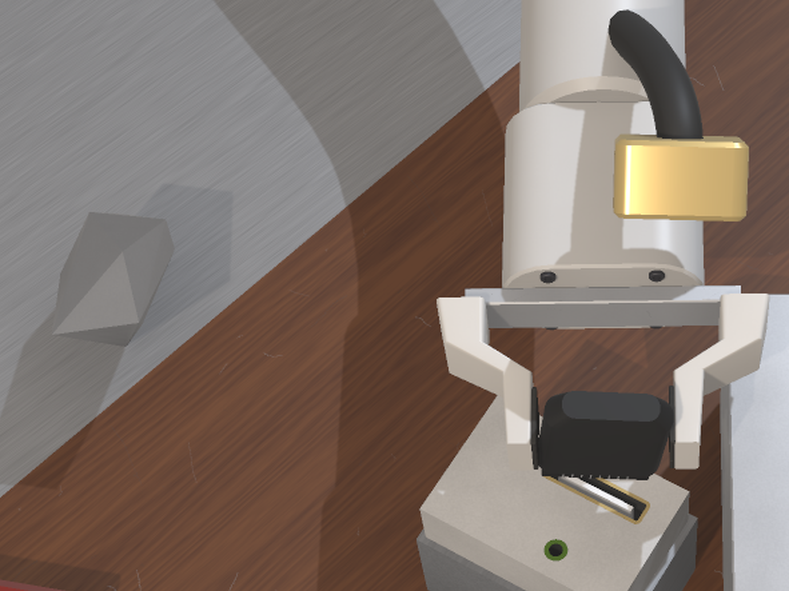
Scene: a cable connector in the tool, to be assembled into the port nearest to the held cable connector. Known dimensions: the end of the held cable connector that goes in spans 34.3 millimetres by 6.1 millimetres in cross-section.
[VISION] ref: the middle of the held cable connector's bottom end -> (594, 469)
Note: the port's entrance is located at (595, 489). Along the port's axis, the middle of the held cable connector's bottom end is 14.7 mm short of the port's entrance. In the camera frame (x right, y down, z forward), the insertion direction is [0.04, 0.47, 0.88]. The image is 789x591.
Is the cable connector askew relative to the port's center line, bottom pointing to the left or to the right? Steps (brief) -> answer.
Bottom at (594, 469)
50 mm back along its center line: (611, 406)
If it were straight, that would be at (591, 394)
The difference has a component of 19.0 px to the right
At about 3.35 px/mm, that's 19.0 / 3.35 = 5.7 mm
Its rear end leans asin(5.7 / 50) = 7° that way, so its bottom points to the left
So: left
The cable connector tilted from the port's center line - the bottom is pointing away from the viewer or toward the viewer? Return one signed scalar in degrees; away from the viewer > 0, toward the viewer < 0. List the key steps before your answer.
If it were straight, the cable connector would be seen about 27° from end-on
It's seen about 23° from end-on
Its rear end leans 27 - 23 = 4° toward the viewer, so its bottom points away from the viewer
So: 4
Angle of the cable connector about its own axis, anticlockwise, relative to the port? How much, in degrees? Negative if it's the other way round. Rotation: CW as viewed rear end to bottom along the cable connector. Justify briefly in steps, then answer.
Across its bottom, its midline runs from (541, 467) to (648, 471)
Matched to the port, that would run from (548, 442) to (641, 496)
So it's rolled about 30° anticlockwise
So: 30
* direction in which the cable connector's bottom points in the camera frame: [-0.08, 0.39, 0.92]
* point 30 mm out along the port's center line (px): (593, 446)
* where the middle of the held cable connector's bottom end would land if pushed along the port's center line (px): (595, 490)
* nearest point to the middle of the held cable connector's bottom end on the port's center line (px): (594, 468)
